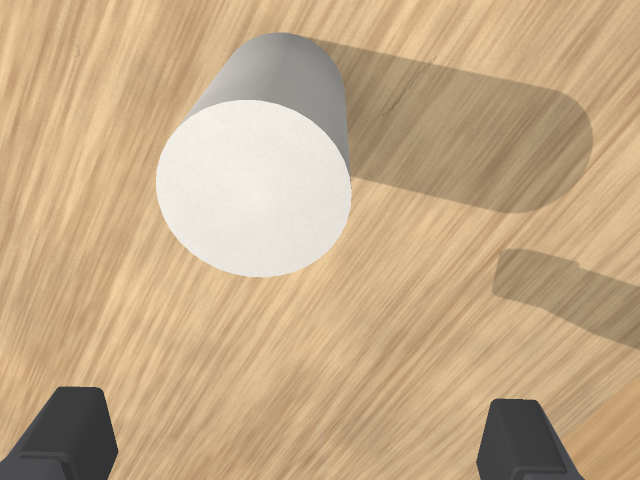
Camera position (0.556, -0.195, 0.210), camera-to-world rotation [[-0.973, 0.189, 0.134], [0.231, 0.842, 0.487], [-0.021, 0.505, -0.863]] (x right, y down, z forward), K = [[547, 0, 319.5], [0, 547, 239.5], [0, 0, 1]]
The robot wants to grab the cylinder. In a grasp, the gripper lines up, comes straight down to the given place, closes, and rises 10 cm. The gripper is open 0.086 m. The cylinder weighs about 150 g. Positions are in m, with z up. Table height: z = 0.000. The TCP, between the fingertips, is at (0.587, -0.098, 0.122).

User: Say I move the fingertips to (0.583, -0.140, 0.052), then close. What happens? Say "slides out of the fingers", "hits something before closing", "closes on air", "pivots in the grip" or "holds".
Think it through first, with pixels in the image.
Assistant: Open fingertips: (147, 143) and (430, 150)
Their height above the table: 0.052 m
Way in: clear.
The fingers overlap it by 0.034 m from their tips.
Width at the pads: 0.048 m
Once gripped, the pads press on it head-on.
Weight: about 150 g
Center of mass: (270, 137), 0.000 m horizontally from the middle of where it's gripped
The pads can hold that.
Answer: holds
